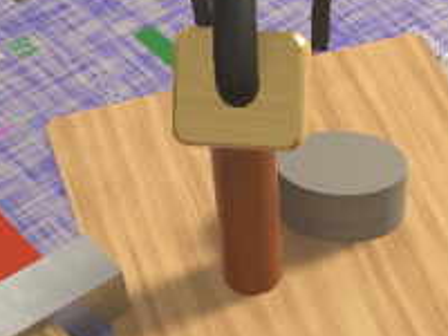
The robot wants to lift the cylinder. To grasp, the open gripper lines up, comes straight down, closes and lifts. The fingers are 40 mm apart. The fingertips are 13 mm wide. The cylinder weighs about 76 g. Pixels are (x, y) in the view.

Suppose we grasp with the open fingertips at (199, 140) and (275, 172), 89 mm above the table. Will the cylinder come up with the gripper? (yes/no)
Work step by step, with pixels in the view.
Way in: clear.
The fingers overlap it by 30 mm from their tips.
Width at the pads: 29 mm
Once gripped, the pads press on it head-on.
Weight: about 76 g
Center of mass: (246, 192), 6 mm horizontally from the middle of where it's gripped
The pads can hold that.
Answer: yes
